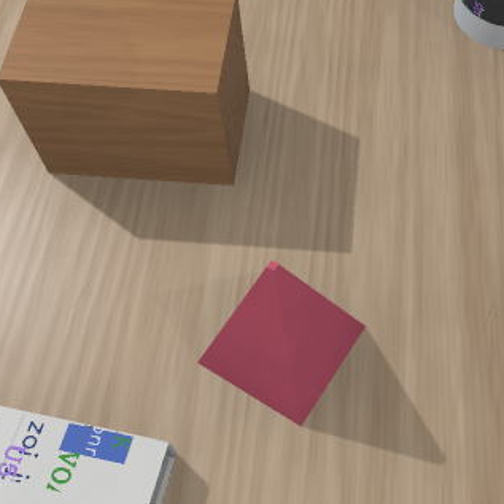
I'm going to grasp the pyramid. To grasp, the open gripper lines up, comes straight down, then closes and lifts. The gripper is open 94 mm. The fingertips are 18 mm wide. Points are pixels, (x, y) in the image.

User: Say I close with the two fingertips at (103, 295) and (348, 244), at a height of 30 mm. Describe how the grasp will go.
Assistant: It slips out as the fingers close.
